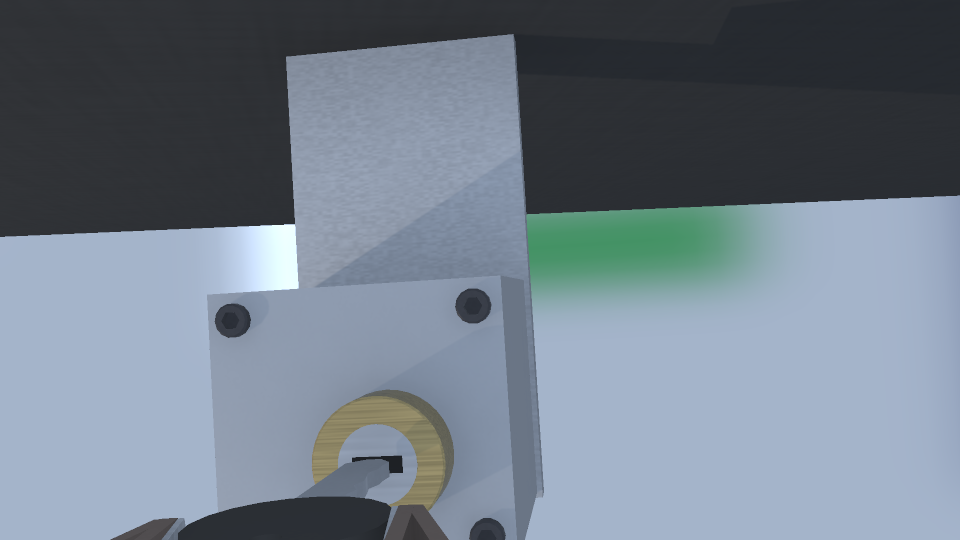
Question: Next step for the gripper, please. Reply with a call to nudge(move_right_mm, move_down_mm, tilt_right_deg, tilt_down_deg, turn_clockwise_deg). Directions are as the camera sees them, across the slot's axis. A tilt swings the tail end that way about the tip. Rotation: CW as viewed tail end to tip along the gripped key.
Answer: nudge(0.0, 0.2, 0, 0, 0)
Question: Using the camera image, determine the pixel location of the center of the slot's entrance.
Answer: [377, 465]
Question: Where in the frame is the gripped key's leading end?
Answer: [374, 466]
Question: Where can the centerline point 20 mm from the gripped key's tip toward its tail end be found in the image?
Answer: [342, 492]
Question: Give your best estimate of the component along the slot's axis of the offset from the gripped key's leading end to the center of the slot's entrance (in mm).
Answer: 2.3
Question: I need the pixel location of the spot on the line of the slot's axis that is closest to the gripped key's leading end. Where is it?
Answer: [374, 467]
